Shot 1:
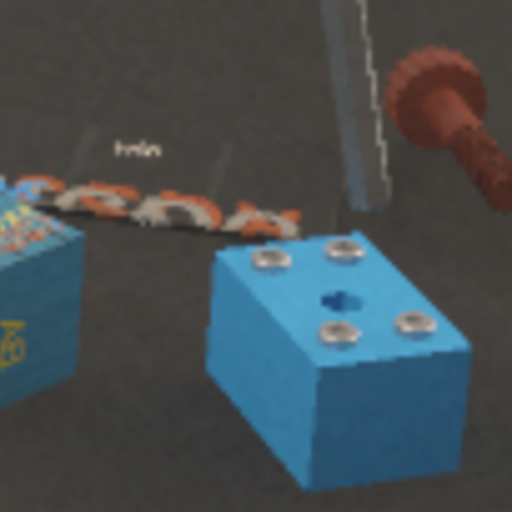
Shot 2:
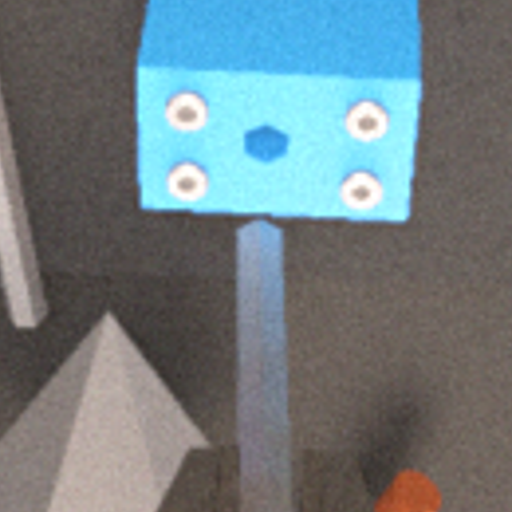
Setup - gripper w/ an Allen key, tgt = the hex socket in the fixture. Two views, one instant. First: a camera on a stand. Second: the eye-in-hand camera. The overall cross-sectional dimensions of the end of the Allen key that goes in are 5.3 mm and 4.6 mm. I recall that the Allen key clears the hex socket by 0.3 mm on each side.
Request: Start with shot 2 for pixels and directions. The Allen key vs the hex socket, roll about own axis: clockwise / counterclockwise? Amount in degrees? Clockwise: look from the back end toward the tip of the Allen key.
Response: 0 degrees

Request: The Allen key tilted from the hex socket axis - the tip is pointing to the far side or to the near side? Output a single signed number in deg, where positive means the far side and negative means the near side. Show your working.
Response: If it were straight, the Allen key would be seen about 42° from end-on
It's seen about 30° from end-on
Its back end leans 42 - 30 = 12° to the near side, so its tip points to the far side
Final answer: 12

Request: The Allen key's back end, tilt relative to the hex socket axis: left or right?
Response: Right

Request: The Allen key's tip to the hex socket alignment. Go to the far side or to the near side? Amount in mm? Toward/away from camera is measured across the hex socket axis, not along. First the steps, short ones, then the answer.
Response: Shot 2: tip at (258, 238), hex socket at (266, 143)
Shot 1: tip at (370, 202), hex socket at (342, 302)
Let g be the gap along the axis, d the offset away from shot 2's camera, and s the offset to the right in shot 2
s ≈ 0.1 mm
In shot 2 it looks 10.2 mm out along the axis: 0.62 g + 0.78 d = 10.2
In shot 1 it looks 12.3 mm out along the axis: 0.89 g + 0.2 d + 0.42 s = 12.3
Solving: g = 13.2 mm, d = 2.6 mm
Final answer: 2.6 mm to the near side
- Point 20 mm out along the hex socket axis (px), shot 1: (356, 154)
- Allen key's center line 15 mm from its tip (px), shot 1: (354, 91)
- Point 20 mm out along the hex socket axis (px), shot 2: (256, 263)
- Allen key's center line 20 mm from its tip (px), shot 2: (260, 340)
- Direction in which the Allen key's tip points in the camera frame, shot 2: [-0.03, -0.48, 0.88]
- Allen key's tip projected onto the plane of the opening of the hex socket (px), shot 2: (265, 161)
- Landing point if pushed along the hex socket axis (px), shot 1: (361, 300)

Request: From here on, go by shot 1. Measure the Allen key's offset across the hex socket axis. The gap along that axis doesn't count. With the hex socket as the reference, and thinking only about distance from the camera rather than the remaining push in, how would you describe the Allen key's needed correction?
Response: Closer to the camera

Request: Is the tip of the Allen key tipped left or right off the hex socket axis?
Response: Right

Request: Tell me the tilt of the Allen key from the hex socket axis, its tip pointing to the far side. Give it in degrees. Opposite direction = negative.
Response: 3

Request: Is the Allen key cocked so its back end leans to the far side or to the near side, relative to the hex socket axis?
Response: Near side
